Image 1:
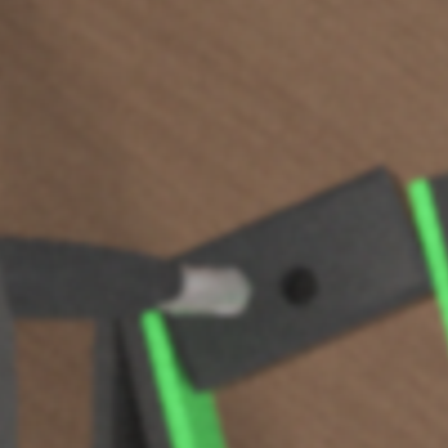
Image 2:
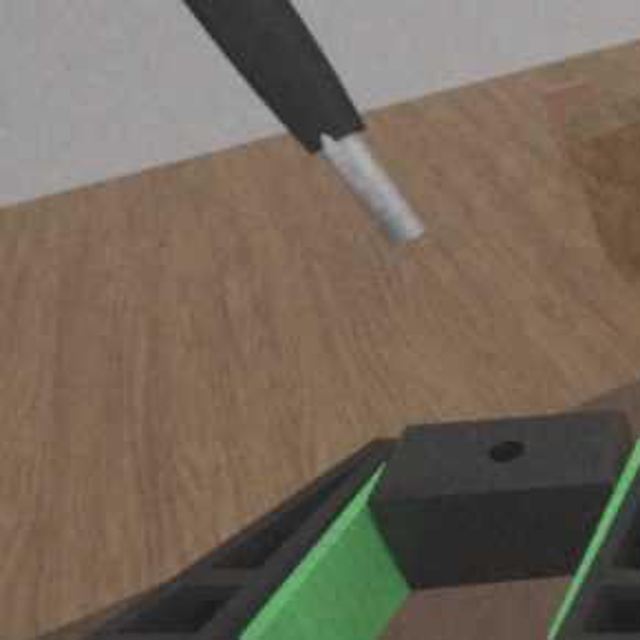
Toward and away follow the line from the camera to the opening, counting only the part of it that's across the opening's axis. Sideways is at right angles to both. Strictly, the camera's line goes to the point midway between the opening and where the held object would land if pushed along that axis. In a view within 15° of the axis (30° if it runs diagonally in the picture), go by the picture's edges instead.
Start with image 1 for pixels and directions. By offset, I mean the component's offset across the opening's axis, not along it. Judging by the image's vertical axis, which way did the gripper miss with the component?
Down

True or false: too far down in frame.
True

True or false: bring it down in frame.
False

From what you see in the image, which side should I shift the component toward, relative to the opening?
The right

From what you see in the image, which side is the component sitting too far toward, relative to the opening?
The left

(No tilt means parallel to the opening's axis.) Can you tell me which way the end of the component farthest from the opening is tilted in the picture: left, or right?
Left
